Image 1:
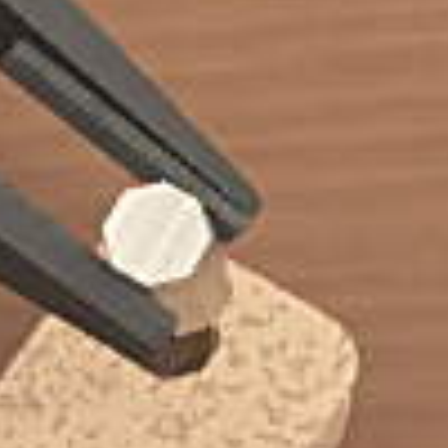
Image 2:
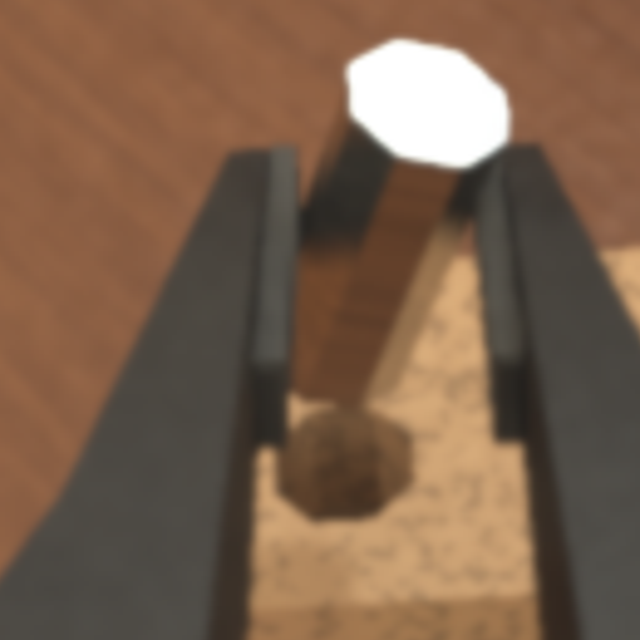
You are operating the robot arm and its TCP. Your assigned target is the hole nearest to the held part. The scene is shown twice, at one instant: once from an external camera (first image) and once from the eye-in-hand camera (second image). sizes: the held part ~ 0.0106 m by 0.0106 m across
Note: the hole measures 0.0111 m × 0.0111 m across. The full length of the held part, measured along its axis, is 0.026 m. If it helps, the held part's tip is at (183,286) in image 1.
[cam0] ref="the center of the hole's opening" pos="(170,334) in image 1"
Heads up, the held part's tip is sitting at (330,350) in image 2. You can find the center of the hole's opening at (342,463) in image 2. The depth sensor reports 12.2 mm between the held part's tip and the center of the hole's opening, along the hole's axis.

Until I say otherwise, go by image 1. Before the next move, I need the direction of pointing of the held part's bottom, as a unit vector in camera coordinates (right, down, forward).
[0.13, 0.17, 0.98]
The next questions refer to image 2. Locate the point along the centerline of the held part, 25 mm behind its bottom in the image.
(424,114)
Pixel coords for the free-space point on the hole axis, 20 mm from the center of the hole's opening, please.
(322,288)
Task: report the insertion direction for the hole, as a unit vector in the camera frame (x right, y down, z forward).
[0.04, 0.76, 0.65]
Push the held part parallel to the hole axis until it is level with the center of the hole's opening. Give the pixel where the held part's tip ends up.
(342,455)
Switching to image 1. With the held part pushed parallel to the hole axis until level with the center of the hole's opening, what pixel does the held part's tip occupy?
(176,337)
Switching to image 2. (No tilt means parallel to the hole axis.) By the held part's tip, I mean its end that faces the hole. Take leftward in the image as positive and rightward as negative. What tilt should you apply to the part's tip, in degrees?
-19°
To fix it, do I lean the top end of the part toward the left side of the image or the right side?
Left side
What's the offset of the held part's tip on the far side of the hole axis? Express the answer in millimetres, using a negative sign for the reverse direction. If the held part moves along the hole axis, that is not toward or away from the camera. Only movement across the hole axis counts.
1
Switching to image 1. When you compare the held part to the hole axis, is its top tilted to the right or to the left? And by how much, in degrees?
left, 8°
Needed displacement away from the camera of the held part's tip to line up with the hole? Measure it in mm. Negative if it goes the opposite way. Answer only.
0
